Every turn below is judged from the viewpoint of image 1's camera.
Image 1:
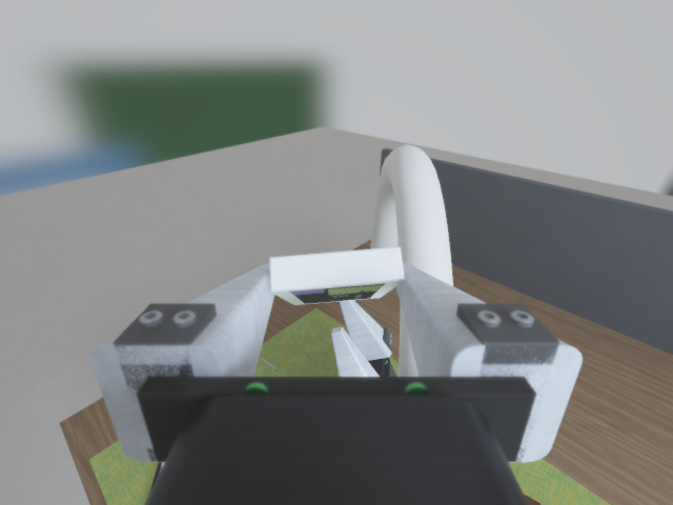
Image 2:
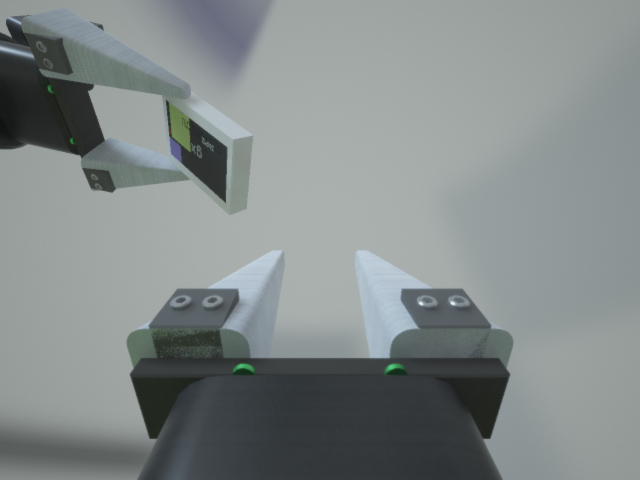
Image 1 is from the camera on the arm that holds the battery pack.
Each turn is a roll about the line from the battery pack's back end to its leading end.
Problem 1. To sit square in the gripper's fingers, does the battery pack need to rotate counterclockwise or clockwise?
Clockwise
